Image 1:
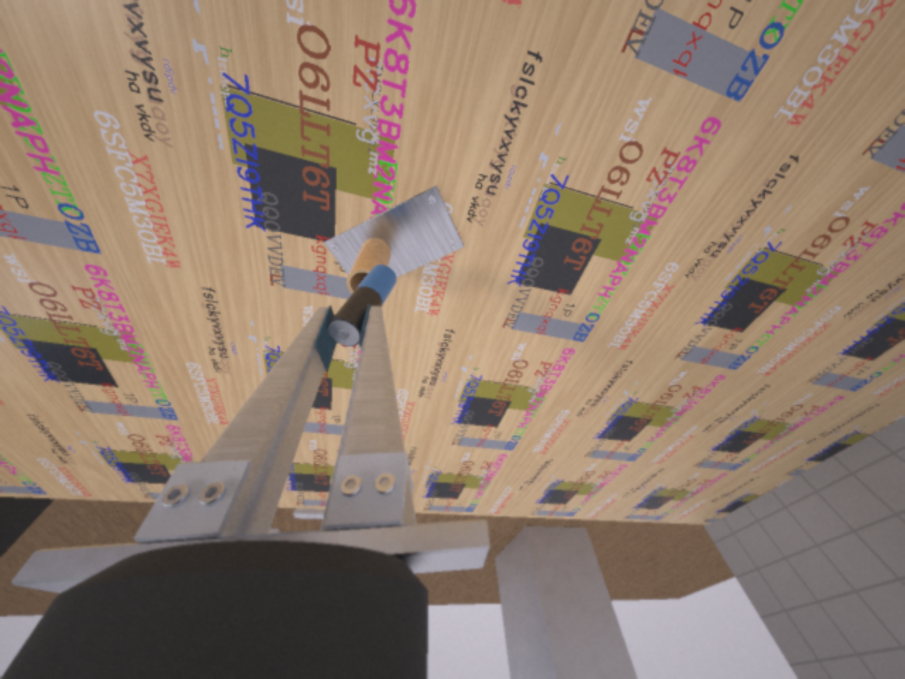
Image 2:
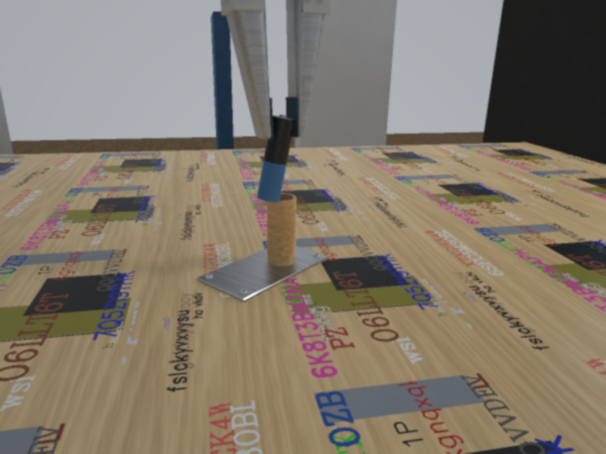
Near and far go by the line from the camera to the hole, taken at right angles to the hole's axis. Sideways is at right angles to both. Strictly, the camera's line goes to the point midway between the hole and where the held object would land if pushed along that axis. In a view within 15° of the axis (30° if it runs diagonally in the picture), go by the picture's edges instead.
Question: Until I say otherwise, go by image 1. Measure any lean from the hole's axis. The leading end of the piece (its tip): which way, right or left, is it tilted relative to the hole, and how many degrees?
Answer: Right, 11°
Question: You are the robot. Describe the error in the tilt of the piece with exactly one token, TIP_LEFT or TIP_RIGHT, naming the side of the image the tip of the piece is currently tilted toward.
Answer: TIP_RIGHT
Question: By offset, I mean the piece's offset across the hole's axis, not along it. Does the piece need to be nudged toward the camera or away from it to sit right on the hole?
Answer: Away from it
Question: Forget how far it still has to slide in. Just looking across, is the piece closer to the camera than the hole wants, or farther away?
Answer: closer
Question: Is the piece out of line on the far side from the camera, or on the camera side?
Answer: On the camera side, 9.6 mm.
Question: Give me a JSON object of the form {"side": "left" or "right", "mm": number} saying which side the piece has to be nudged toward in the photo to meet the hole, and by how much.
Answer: {"side": "left", "mm": 8.2}
